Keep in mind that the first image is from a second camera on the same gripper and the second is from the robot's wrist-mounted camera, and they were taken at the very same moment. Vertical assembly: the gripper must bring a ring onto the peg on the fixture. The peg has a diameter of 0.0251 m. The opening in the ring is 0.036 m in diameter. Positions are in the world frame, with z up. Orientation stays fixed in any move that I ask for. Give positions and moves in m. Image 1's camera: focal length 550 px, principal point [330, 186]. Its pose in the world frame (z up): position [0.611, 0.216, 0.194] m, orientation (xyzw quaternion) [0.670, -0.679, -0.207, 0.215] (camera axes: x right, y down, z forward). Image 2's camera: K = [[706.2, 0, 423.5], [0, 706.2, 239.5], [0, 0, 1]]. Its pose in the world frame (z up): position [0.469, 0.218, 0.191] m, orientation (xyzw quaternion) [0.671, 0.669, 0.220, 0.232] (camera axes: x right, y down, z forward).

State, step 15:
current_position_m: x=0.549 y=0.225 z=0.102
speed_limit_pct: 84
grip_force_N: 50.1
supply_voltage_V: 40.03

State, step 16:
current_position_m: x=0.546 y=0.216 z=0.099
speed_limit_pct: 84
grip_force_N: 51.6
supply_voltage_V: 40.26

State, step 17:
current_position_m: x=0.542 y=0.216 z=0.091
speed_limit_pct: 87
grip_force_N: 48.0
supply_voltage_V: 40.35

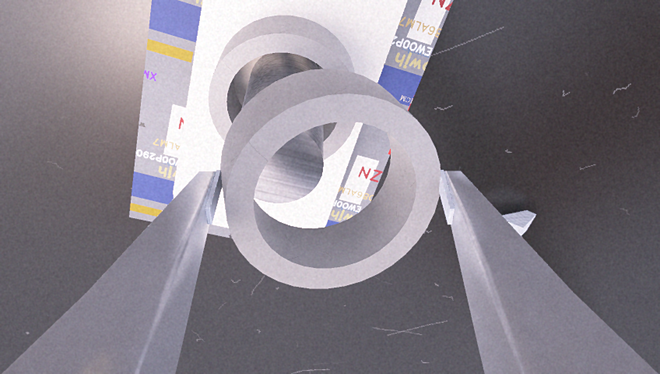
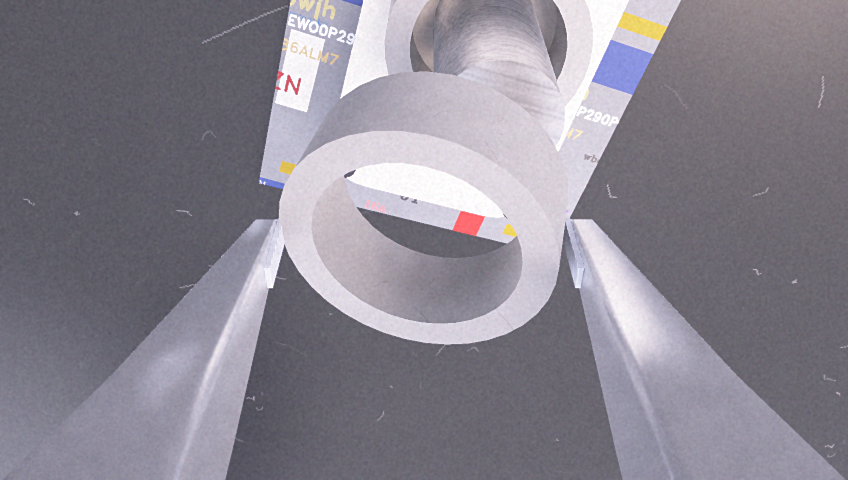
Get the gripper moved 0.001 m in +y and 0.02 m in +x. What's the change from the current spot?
x=0.020 y=0.001 z=0.000
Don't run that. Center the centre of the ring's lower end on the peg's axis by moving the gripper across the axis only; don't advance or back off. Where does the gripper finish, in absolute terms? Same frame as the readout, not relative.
x=0.535 y=0.228 z=0.091
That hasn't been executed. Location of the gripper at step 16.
x=0.546 y=0.216 z=0.099
